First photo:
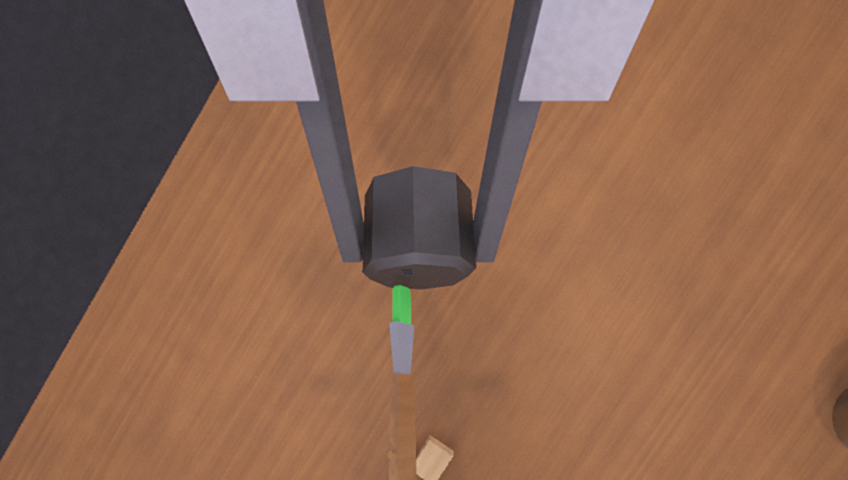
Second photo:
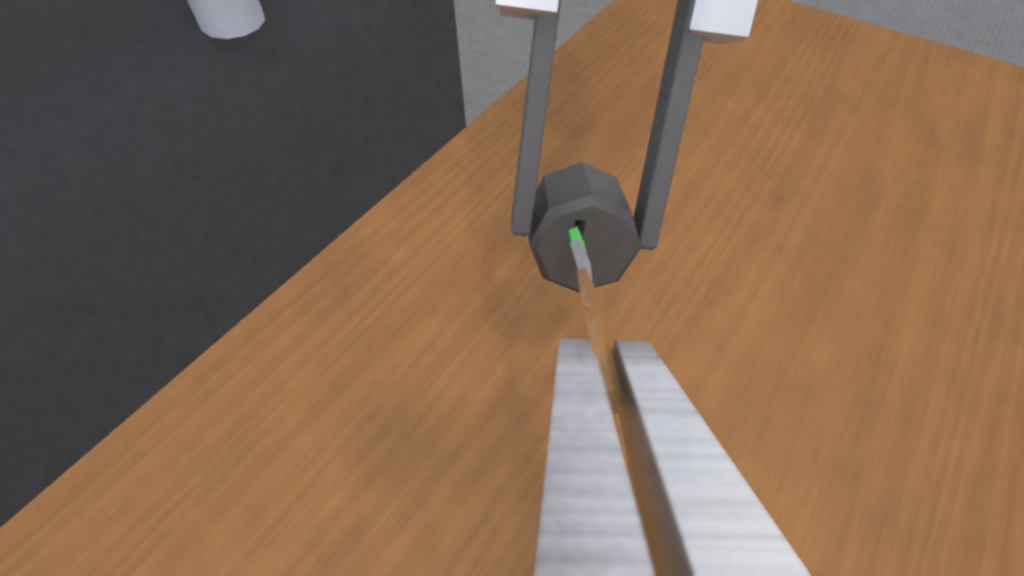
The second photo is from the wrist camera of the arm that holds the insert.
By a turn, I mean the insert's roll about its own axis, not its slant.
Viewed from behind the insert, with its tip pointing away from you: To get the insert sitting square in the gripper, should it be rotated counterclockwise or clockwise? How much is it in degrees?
28° clockwise
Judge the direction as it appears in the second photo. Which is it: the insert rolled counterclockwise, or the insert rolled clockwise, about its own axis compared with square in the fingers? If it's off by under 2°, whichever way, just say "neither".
Counterclockwise
